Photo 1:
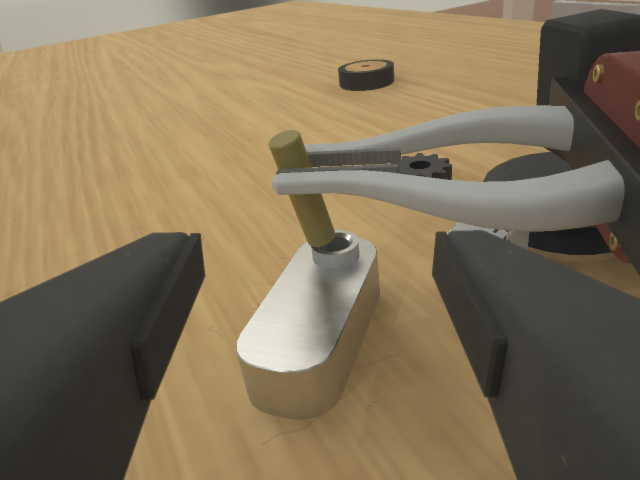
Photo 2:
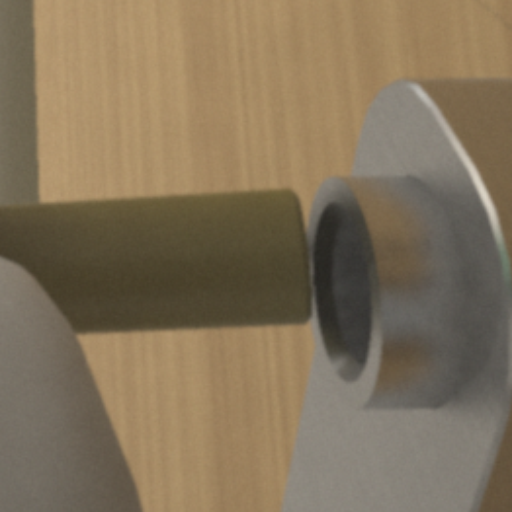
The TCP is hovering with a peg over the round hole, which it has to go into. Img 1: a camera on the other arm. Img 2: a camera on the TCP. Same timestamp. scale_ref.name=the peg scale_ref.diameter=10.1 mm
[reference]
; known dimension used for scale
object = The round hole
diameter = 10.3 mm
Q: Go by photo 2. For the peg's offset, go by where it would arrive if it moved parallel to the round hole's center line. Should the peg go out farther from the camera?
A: No
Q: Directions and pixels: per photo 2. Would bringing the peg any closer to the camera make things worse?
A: No
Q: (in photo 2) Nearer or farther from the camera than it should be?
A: farther
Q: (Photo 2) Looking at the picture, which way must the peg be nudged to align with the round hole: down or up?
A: Down
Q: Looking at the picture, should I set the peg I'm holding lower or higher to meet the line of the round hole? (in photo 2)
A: lower
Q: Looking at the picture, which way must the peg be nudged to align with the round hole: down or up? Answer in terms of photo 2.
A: Down
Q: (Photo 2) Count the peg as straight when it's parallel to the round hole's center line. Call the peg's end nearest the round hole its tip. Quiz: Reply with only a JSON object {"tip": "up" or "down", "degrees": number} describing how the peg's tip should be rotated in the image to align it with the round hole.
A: {"tip": "down", "degrees": 2}
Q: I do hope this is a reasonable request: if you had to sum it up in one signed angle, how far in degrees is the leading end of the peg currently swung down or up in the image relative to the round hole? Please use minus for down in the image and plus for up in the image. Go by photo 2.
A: +2°
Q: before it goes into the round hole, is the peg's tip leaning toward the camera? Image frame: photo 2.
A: yes
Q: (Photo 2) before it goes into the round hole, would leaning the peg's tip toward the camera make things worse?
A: yes
